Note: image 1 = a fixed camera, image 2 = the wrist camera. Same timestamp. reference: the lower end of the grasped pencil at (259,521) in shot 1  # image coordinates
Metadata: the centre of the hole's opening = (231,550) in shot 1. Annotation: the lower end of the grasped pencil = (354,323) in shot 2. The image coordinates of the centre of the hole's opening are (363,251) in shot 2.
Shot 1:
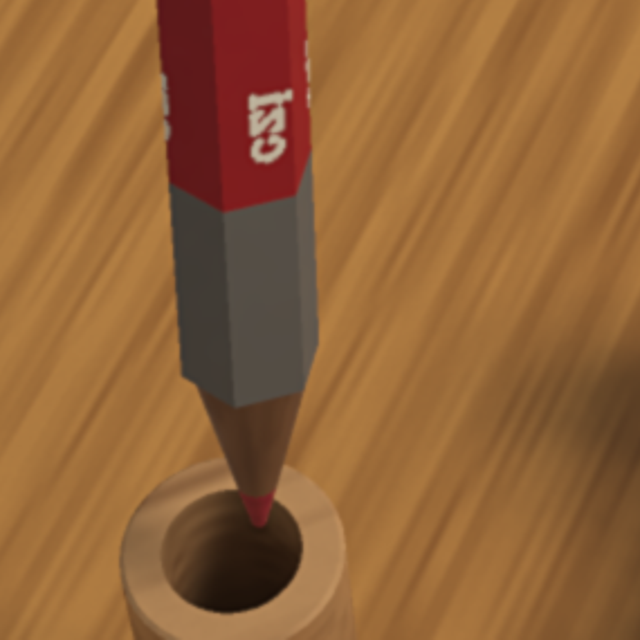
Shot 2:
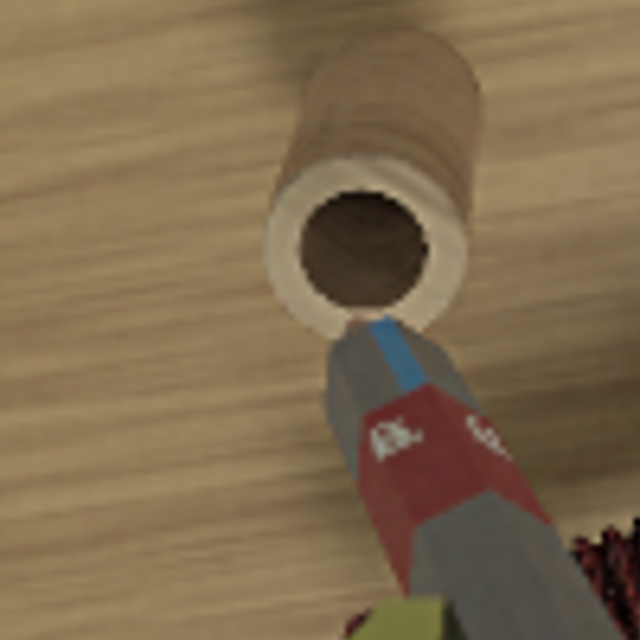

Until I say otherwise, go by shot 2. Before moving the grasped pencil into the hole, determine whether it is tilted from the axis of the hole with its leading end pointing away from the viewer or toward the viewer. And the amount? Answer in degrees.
away, 9°

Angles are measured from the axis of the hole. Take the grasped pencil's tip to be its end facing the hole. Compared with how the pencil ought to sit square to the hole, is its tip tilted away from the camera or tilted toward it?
Away from the camera

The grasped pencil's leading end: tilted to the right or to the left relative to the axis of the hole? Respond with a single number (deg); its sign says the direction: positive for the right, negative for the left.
-11

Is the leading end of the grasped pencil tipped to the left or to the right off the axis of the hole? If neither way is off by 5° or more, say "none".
left

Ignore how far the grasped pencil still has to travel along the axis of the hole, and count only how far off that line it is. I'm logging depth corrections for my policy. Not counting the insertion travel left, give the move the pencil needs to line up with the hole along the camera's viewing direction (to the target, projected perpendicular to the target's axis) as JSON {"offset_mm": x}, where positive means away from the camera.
{"offset_mm": -4}

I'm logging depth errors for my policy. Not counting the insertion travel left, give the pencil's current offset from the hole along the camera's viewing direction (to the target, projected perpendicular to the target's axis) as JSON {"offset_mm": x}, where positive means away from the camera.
{"offset_mm": 4}

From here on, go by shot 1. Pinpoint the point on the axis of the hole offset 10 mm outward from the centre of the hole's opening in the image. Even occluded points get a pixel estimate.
(220,483)

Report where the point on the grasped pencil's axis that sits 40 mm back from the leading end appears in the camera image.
(237,118)

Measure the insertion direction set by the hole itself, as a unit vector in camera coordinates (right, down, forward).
[0.04, 0.67, 0.74]

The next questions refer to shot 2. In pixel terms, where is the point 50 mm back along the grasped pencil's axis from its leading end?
(456,518)

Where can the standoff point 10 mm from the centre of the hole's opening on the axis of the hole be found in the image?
(353,293)

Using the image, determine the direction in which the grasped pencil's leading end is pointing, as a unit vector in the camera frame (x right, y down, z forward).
[-0.18, -0.20, 0.96]

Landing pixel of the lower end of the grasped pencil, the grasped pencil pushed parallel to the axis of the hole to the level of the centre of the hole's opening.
(361,289)

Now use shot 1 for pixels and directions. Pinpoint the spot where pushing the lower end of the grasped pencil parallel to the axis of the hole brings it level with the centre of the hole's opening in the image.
(267,573)
